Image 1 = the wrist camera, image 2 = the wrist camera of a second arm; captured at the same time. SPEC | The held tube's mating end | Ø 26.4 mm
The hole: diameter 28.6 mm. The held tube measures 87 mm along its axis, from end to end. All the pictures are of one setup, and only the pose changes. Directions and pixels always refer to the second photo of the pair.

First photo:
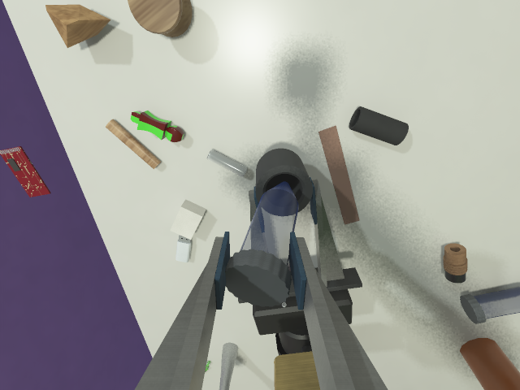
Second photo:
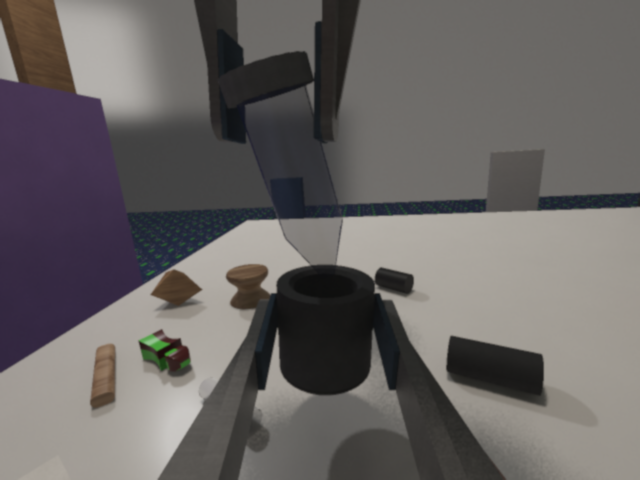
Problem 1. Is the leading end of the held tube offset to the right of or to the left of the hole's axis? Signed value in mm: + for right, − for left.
1.1
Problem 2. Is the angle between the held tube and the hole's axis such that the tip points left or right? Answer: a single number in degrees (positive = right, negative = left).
16
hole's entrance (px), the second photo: (325, 281)

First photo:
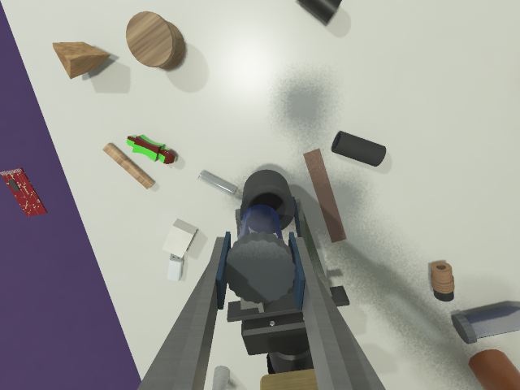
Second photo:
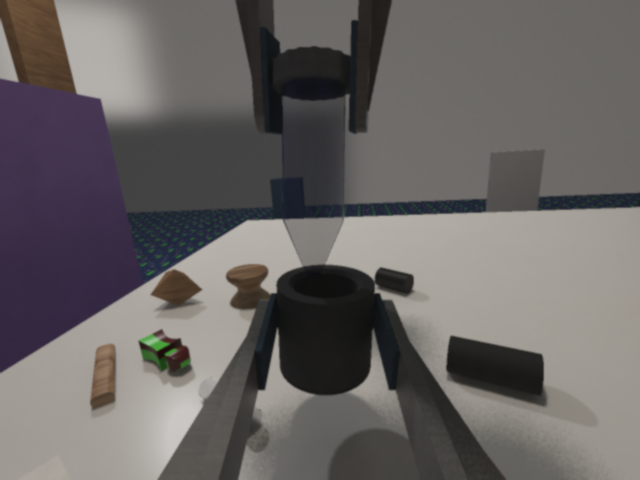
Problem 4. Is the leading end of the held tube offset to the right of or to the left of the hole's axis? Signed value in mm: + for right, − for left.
-5.4
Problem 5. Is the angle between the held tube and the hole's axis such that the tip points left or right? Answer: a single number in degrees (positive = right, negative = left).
0
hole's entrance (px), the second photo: (325, 281)

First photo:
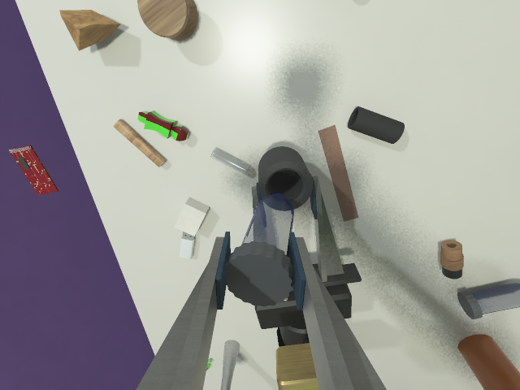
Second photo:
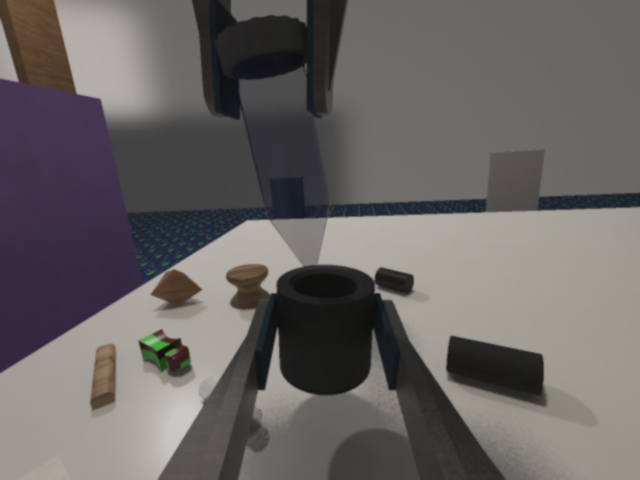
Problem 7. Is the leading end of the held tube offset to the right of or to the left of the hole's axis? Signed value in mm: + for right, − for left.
-6.6
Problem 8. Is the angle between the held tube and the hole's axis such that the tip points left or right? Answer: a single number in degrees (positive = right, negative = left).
11
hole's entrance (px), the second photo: (325, 281)
